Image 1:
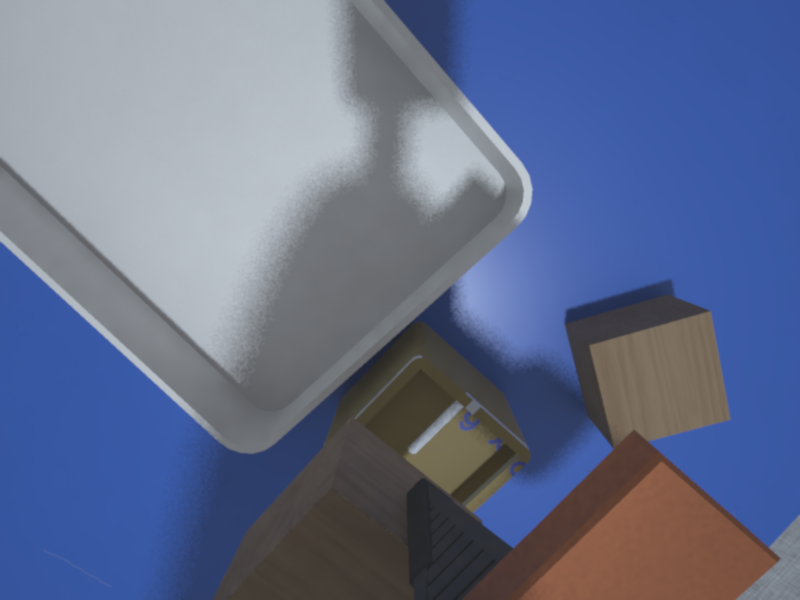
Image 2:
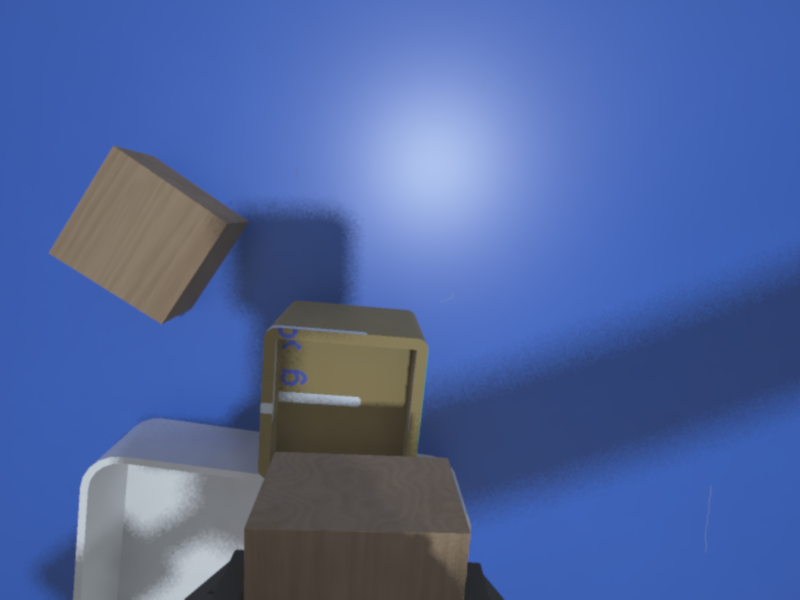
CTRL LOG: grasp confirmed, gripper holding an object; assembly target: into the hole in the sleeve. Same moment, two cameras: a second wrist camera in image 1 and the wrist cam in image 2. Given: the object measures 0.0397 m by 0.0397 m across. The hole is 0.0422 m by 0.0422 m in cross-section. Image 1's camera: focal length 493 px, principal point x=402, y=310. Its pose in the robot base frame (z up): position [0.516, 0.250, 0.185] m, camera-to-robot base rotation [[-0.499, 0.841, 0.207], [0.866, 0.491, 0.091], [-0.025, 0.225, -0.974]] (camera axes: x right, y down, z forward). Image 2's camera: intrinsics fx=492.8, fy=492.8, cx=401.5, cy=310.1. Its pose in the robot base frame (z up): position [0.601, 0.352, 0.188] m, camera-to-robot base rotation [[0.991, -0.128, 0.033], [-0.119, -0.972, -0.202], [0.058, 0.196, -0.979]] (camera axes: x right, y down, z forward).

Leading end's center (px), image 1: x=363, y=525
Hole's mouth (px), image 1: x=424, y=458
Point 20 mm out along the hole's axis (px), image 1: x=425, y=496
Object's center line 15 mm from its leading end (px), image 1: x=355, y=572
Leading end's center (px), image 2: x=358, y=531
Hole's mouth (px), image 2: x=342, y=410
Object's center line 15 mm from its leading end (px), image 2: x=356, y=577
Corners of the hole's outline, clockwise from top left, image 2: x=275, y=338, x=417, y=350, x=403, y=477, x=269, y=469
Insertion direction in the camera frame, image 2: [-0.06, -0.20, 0.98]
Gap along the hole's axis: 38.2 mm
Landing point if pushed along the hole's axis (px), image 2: x=361, y=454
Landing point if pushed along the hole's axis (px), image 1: x=375, y=446
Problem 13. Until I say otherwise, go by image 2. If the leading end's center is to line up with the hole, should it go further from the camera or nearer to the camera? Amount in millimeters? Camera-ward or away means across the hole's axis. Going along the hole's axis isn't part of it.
14.0 mm nearer
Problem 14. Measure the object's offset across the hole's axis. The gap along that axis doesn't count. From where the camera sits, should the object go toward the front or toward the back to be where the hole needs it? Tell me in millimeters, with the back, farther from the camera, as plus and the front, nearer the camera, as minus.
-14.0 mm
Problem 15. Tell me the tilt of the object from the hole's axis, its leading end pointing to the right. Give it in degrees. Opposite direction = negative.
0
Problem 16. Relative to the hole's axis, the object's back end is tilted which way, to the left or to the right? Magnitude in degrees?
0°
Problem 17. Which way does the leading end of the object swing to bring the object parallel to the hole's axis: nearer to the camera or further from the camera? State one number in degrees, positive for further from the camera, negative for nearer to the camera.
0
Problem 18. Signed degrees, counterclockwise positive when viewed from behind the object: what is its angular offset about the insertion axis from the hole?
+2
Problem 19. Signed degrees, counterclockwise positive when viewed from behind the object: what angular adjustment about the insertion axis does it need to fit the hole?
-2
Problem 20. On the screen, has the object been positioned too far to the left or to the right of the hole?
It has been positioned too far to the right.
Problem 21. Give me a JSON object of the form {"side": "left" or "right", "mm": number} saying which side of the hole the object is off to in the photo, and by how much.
{"side": "right", "mm": 7.3}
